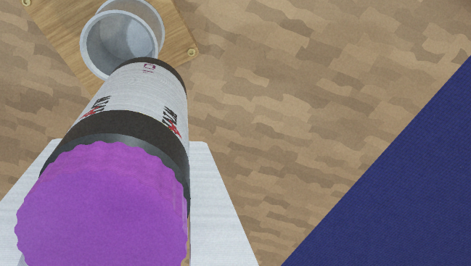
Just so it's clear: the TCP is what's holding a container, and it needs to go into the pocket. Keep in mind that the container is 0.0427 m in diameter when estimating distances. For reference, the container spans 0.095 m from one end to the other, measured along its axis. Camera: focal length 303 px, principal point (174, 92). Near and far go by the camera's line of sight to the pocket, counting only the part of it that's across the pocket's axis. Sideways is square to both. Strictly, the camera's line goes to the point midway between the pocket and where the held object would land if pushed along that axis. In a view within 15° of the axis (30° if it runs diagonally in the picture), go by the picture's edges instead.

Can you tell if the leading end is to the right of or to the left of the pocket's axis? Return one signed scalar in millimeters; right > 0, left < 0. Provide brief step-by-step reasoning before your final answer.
Leading end at (146, 95), pocket at (118, 49)
Gap along the axis ≈ 47.5 mm
Pushed straight in, it lands at (154, 61)
Its miss has a component of 37.5 px right
Scale that way ≈ 1.53 px/mm
Offset = 37.5 / 1.53 = 24.5 mm
Answer: 24.5
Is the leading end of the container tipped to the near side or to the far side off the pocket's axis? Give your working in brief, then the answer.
If it were straight, the container would be seen about 29° from end-on
It's seen about 22° from end-on
Its rear end leans 29 - 22 = 7° to the near side, so its leading end points to the far side
Answer: Far side
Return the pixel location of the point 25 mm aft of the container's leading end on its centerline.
(140, 115)
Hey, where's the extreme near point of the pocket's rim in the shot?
(130, 19)
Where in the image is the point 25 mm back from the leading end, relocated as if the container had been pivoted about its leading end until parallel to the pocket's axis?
(139, 121)
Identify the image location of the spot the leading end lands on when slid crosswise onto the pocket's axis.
(101, 80)
